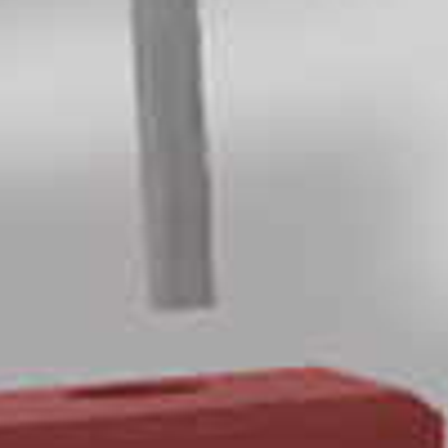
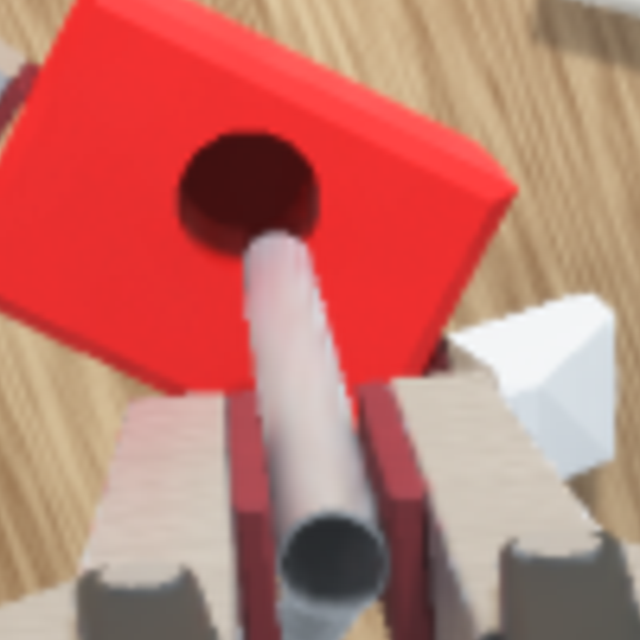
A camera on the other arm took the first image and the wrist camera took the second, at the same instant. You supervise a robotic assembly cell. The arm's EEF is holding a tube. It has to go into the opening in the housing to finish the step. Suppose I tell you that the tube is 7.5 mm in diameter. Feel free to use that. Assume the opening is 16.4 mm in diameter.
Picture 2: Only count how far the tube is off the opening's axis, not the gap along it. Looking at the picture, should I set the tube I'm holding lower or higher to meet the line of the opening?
higher
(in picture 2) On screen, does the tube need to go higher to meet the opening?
Yes
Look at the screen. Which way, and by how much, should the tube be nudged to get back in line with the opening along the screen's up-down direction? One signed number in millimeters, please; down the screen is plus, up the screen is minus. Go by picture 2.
-5.7 mm
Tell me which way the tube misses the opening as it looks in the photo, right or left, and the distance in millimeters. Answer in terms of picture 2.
Right, 2.9 millimeters
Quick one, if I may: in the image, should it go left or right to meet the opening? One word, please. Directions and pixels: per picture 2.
left
